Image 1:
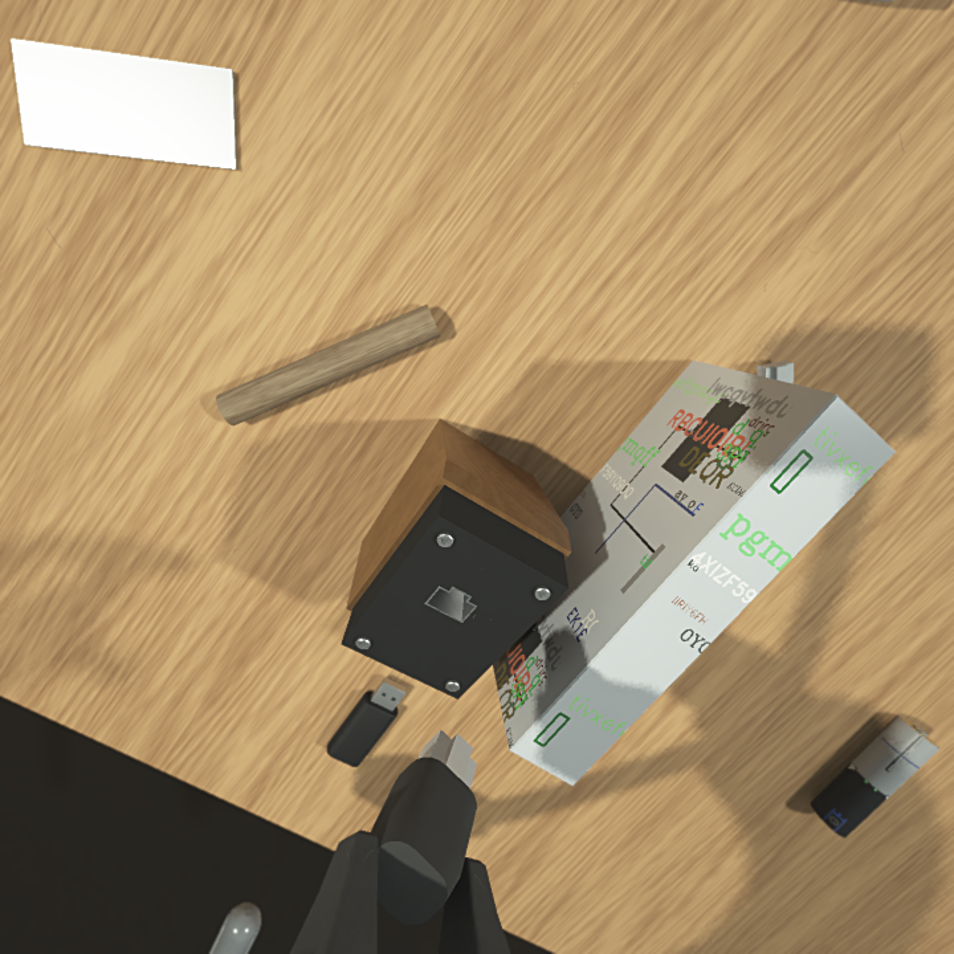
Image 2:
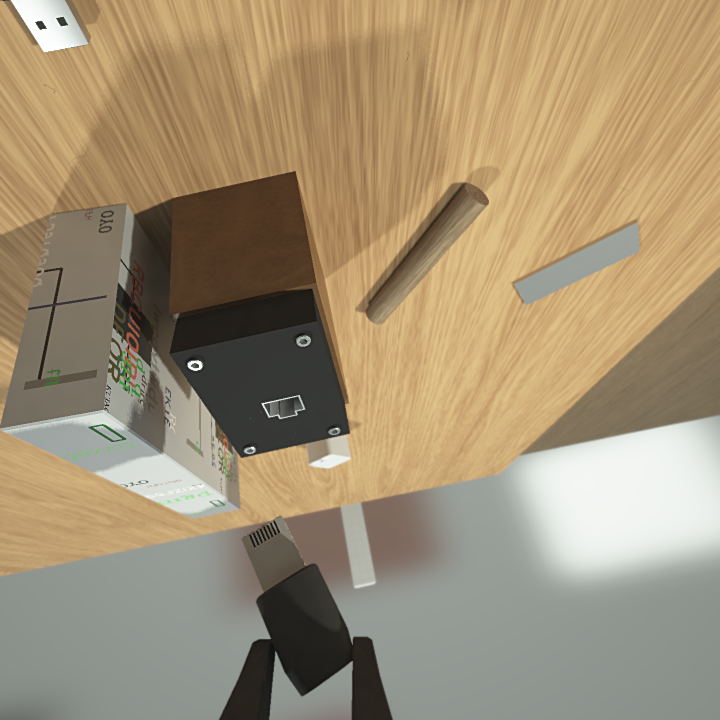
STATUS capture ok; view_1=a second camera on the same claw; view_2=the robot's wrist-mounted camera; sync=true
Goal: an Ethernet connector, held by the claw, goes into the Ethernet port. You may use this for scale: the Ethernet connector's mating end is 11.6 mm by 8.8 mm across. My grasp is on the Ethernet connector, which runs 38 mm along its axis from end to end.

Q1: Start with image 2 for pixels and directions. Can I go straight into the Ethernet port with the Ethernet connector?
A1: Not yet. Tilt the Ethernet connector's tail end 23° left and 11° toward the camera, pivoting on its leading end. Twist it 6° counterclockwise, as seen from its tail end. Move the Ethernet connector 7 mm right and 2 mm away from the camera. Then slide it straight in.
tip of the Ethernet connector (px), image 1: (450, 755)
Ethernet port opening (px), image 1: (450, 604)
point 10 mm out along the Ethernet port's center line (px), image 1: (447, 629)
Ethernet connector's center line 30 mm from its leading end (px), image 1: (416, 848)
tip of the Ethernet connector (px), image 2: (263, 528)
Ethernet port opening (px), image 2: (283, 406)
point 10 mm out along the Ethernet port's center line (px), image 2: (284, 429)
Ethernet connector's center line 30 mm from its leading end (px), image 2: (313, 640)
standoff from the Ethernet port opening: 44 mm
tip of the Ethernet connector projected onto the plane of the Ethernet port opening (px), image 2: (262, 404)
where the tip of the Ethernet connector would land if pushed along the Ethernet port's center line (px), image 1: (462, 621)

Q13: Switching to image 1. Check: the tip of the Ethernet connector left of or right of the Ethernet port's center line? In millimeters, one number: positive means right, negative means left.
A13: 4

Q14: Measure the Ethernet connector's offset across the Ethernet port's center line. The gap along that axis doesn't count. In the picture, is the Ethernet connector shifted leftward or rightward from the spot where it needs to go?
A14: It's shifted rightward.
